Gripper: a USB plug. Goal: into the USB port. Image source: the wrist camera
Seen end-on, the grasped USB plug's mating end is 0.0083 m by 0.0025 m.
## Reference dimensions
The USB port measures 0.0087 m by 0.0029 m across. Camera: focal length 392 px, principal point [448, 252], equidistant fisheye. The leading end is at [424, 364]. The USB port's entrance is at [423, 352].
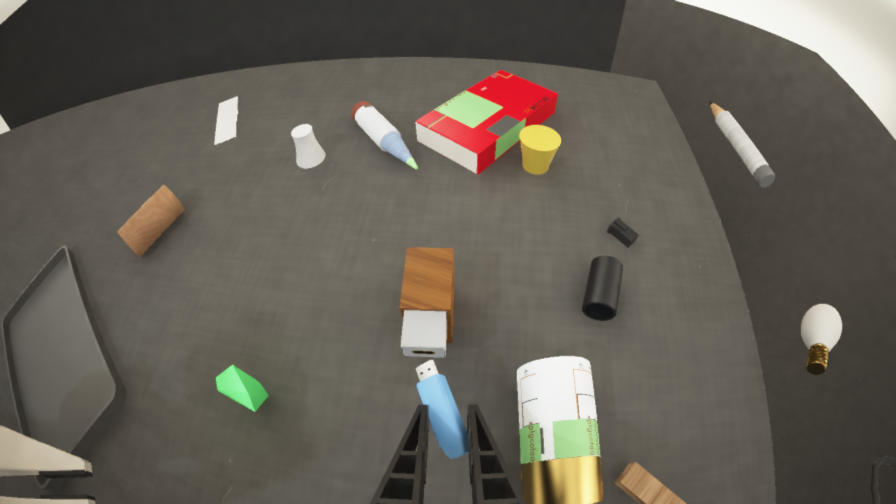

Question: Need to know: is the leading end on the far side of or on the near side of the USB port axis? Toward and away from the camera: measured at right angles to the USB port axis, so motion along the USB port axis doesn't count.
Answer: near side
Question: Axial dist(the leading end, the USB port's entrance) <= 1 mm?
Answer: no
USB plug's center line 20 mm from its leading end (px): [441, 410]
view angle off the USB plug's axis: 70°
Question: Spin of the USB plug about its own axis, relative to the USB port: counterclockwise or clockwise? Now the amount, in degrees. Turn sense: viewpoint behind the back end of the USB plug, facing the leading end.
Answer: 27° counterclockwise
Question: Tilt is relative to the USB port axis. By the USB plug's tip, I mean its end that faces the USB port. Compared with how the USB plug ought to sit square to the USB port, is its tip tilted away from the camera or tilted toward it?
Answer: Away from the camera
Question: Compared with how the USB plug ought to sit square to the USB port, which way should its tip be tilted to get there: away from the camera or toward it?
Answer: Toward it
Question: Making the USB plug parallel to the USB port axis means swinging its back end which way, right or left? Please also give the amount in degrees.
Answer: 23° left
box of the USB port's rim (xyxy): [413, 350, 433, 353]
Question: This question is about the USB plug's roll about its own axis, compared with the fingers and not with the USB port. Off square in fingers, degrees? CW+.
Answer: -29°
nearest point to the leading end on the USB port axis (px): [422, 368]
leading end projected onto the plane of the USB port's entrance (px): [425, 347]
